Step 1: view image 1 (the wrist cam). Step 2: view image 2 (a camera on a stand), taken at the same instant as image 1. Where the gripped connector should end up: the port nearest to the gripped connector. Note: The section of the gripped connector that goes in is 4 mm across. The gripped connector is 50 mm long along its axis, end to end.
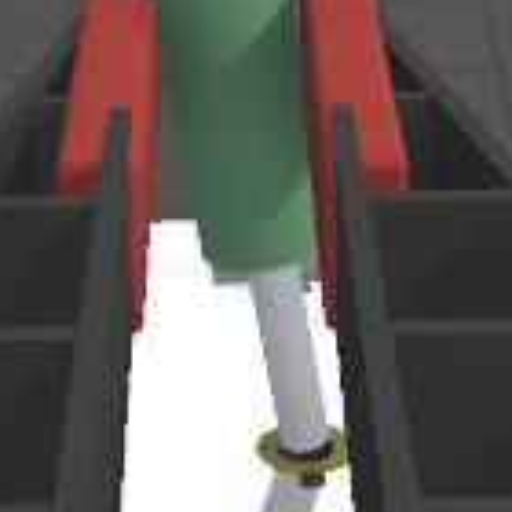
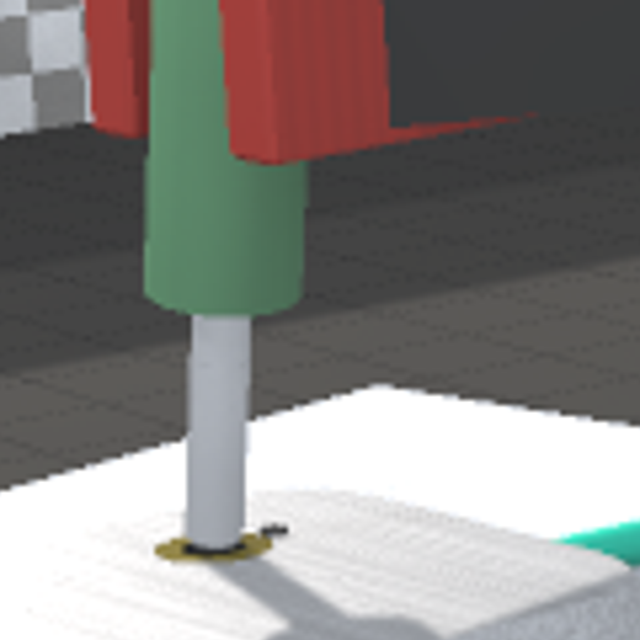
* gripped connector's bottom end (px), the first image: (306, 444)
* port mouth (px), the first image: (306, 448)
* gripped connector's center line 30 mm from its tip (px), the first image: (240, 99)
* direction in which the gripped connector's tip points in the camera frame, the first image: [0.18, 0.95, 0.24]
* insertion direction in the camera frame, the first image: [0.02, 0.97, 0.25]
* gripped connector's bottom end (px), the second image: (213, 542)
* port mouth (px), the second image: (213, 548)
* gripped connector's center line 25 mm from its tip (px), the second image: (226, 190)
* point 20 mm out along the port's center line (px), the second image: (197, 257)
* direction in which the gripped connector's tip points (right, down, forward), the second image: [-0.05, 0.96, 0.26]
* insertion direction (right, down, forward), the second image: [0.05, 0.99, 0.13]
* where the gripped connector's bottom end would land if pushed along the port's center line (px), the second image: (214, 548)
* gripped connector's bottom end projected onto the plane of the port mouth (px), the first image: (306, 448)

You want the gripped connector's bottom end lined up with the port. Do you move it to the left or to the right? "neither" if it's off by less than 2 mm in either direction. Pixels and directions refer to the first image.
neither

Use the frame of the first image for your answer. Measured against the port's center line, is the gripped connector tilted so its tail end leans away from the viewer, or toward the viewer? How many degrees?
0°

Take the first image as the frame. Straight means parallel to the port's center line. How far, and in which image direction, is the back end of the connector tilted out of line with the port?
9° to the left

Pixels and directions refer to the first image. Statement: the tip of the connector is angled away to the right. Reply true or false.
true

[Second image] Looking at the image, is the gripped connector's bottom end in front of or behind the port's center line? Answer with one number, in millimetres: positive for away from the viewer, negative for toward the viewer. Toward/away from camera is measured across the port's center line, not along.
0.0

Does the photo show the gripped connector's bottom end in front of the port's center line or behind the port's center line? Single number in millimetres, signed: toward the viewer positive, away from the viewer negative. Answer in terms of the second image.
0.0
